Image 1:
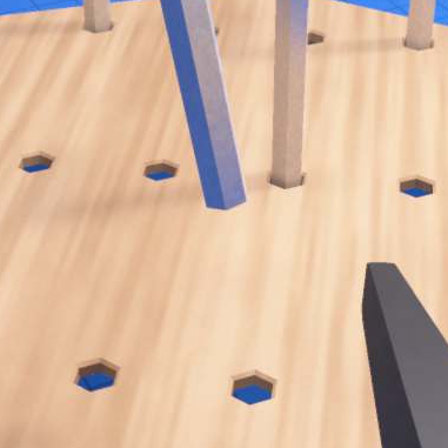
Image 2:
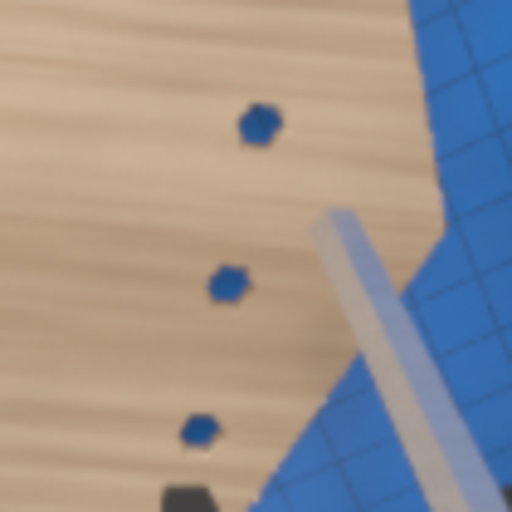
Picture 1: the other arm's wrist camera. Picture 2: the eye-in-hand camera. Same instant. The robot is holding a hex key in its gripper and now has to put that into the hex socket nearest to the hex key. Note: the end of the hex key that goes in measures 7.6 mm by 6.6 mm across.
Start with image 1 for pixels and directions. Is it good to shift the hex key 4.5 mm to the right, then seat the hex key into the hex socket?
No. Swing the hex key's rear end 11 degrees to the right and 4 degrees toward the viewer, pivoting on its tip. Twist it 6 degrees clockwise, as seen from its rear end. Then make that move, and guide it straight in.
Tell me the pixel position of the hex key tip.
(227, 201)
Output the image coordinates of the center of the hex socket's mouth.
(252, 387)
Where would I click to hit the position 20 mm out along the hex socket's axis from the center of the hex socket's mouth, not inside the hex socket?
(253, 299)
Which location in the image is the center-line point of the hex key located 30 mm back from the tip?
(189, 25)
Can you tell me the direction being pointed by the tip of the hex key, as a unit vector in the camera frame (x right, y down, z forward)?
[0.18, 0.80, 0.57]
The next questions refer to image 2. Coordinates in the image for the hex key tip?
(334, 228)
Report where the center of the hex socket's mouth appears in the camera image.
(262, 127)
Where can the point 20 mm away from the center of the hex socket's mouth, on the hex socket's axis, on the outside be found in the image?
(298, 159)
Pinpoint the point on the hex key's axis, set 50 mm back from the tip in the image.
(444, 458)
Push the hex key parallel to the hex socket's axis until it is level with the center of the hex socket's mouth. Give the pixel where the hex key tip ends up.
(257, 152)
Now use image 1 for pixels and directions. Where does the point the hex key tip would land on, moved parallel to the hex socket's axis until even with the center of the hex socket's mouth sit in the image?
(227, 385)
